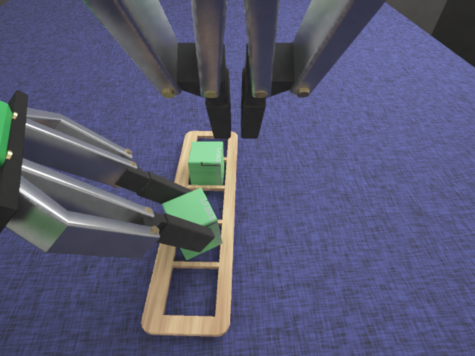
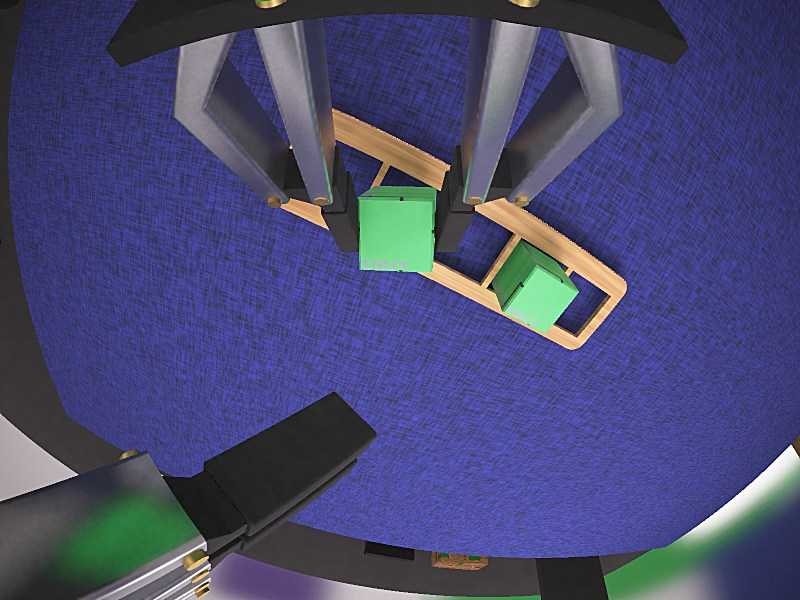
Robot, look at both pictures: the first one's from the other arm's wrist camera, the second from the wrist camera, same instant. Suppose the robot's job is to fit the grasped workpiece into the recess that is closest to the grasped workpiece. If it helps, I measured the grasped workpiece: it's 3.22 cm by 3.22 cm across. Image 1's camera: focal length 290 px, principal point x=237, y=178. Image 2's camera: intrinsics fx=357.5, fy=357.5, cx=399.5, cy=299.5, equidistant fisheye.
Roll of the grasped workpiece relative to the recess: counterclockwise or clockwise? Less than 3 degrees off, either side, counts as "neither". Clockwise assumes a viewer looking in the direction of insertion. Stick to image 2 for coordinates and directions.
Counterclockwise
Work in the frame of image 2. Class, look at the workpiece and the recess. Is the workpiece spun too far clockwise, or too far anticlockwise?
anticlockwise
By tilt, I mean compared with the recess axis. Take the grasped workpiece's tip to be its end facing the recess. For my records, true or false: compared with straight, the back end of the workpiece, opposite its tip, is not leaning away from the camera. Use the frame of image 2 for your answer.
True
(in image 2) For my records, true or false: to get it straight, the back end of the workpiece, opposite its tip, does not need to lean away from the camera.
False
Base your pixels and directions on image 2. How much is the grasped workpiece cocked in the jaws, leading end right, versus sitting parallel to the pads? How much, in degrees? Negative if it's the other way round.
+7
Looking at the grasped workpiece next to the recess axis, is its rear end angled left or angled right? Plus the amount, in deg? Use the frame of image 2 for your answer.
Left, 4 degrees
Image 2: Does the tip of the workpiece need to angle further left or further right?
Further left
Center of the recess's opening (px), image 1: x=198, y=241
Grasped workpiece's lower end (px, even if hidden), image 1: x=198, y=236
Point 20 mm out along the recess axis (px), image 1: x=196, y=228
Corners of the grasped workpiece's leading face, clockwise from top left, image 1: x=175, y=229, x=207, y=215, x=221, y=243, x=187, y=259
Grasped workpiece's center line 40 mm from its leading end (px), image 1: x=189, y=212
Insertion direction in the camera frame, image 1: [0.00, 0.68, 0.73]
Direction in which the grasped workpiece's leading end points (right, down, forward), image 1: [0.06, 0.61, 0.79]
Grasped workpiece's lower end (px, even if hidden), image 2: x=405, y=216
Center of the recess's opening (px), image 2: x=405, y=211
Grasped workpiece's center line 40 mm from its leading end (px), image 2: x=395, y=234
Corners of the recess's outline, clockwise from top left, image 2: x=390, y=165, x=453, y=198, x=419, y=254, x=359, y=225
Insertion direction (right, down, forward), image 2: [0.05, -0.50, 0.86]
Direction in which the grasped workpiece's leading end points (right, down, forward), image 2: [0.11, -0.42, 0.90]
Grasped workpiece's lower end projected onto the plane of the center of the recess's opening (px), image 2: x=405, y=211
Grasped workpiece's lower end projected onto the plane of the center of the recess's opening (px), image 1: x=199, y=241
